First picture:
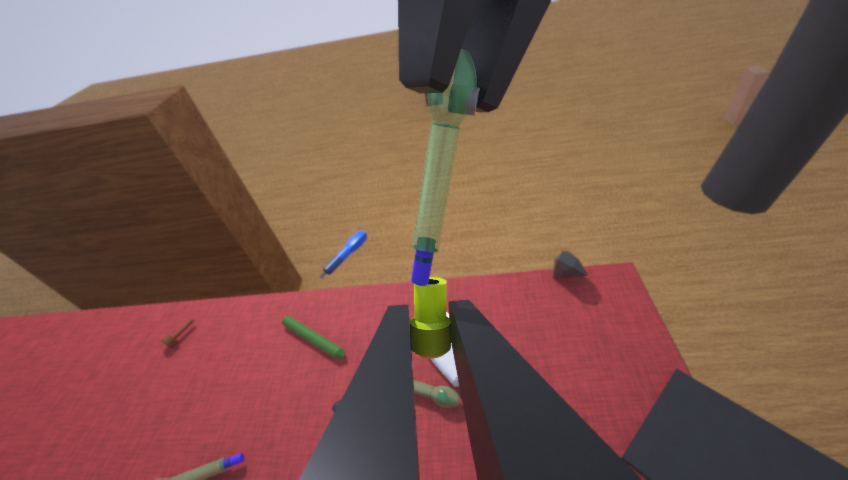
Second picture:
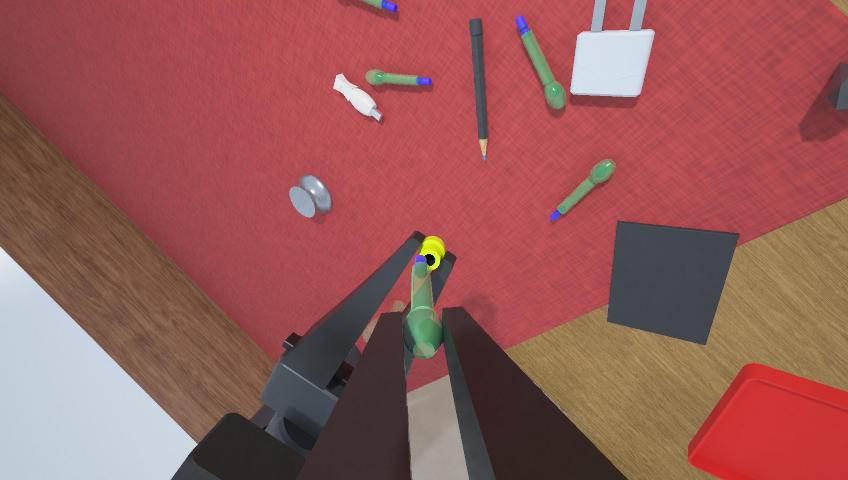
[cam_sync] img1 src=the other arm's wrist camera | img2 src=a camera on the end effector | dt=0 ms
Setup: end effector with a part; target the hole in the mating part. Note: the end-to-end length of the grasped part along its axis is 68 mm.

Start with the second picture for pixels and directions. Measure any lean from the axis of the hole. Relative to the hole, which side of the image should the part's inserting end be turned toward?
Right
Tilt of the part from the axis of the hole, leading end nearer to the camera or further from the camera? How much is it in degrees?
nearer, 5°
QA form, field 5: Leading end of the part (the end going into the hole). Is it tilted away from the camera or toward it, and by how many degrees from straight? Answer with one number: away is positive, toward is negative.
-5°
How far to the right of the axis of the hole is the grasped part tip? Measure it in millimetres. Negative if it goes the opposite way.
-3.9
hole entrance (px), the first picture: [430, 281]
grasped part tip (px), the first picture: [419, 282]
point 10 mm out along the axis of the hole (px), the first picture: [429, 251]
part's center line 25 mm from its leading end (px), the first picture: [432, 204]
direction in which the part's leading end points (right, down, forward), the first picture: [-0.16, 0.96, 0.21]
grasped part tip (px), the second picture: [420, 259]
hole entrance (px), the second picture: [429, 260]
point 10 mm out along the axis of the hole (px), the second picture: [427, 266]
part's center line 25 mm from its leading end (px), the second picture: [421, 284]
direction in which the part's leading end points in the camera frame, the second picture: [-0.02, -0.35, 0.94]
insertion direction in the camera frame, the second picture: [0.10, -0.23, 0.97]
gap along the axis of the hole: 0.6 mm
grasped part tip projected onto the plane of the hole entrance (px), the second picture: [420, 259]
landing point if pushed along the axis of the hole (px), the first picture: [419, 284]
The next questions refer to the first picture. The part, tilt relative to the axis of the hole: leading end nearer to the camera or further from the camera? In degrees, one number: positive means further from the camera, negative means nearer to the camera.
2
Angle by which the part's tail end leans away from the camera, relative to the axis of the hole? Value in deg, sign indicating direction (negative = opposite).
-2
